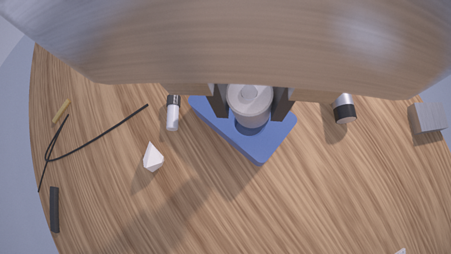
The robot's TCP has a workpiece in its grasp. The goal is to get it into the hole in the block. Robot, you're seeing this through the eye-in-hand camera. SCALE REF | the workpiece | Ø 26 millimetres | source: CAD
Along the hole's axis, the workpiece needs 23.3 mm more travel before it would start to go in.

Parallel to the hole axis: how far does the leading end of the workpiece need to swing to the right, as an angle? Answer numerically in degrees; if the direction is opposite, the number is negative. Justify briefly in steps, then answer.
Leading end at (252, 114)
50 mm back along its center line: (249, 92)
If it were straight, that would be at (255, 82)
The difference has a component of 5.8 px to the left
At about 1.86 px/mm, that's 5.8 / 1.86 = 3.1 mm
Its tail end leans asin(3.1 / 50) = 4° that way, so its leading end points to the right
=> -4
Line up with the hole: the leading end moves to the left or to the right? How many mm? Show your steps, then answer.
Leading end at (252, 114), hole at (249, 120)
Gap along the axis ≈ 23.3 mm
Pushed straight in, it lands at (252, 124)
Its miss has a component of 3.2 px to the right
Scale that way ≈ 1.12 px/mm
Offset = 3.2 / 1.12 = 2.9 mm
=> 2.9 mm left
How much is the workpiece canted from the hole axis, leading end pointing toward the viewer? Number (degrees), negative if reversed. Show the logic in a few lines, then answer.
If it were straight, the workpiece would be seen about 20° from end-on
It's seen about 14° from end-on
Its tail end leans 20 - 14 = 6° toward the viewer, so its leading end points away from the viewer
=> -6
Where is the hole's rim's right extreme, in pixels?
(264, 121)
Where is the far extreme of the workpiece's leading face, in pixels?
(253, 99)
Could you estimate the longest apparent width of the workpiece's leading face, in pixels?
33
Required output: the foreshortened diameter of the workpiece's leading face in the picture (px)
32
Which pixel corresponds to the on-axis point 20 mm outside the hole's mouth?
(249, 112)
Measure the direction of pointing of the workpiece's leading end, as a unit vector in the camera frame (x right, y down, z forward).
[0.17, 0.18, 0.97]
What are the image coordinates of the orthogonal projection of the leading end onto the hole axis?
(249, 111)
